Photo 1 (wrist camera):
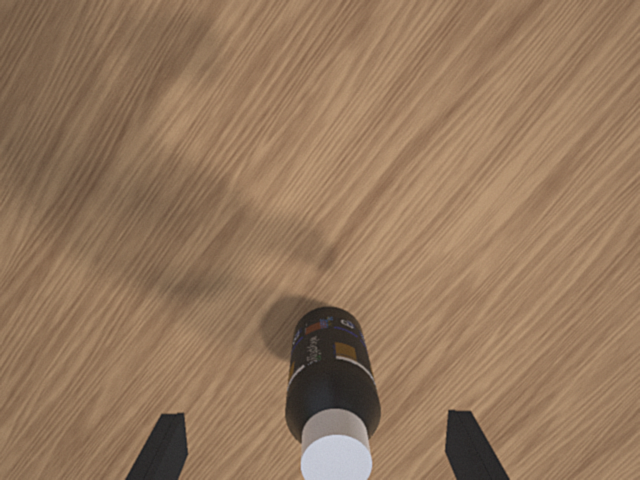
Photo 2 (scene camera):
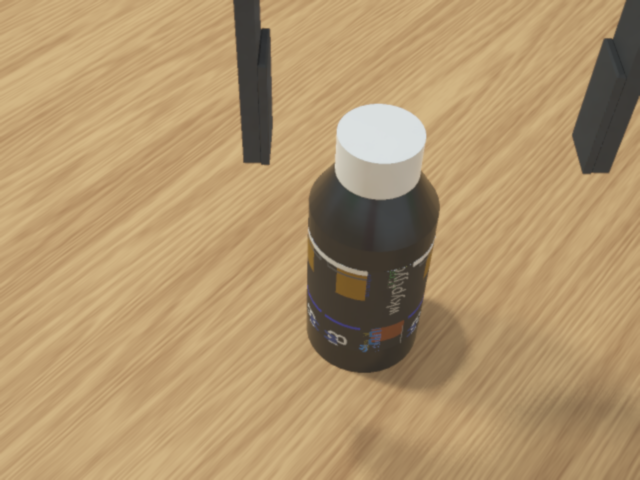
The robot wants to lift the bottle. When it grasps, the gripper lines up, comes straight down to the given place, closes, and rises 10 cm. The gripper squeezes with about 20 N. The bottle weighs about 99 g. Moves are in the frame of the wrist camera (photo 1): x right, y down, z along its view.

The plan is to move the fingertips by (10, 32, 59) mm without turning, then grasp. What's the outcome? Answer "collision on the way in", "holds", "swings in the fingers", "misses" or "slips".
holds

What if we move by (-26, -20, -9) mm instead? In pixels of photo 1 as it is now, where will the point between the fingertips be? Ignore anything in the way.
(224, 377)

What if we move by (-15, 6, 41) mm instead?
(281, 398)

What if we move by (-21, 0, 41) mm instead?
(266, 383)

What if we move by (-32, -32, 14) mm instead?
(224, 317)
